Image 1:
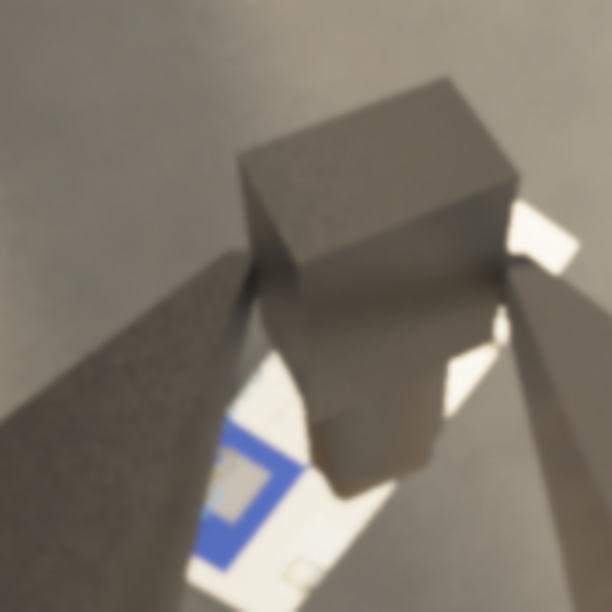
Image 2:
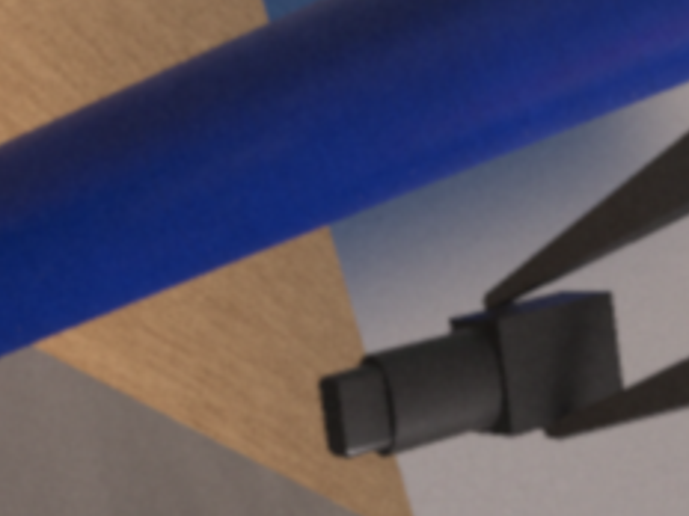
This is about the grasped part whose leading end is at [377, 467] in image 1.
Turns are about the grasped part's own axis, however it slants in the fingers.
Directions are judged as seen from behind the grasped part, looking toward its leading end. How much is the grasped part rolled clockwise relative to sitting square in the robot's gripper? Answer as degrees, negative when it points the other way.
-27
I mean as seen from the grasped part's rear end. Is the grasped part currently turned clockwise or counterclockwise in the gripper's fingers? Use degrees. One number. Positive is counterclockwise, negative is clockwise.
27
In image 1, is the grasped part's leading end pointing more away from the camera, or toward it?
away
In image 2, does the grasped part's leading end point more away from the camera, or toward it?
toward
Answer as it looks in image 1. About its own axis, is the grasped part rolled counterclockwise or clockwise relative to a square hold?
counterclockwise
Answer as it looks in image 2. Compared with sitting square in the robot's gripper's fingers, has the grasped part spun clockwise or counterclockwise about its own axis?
clockwise
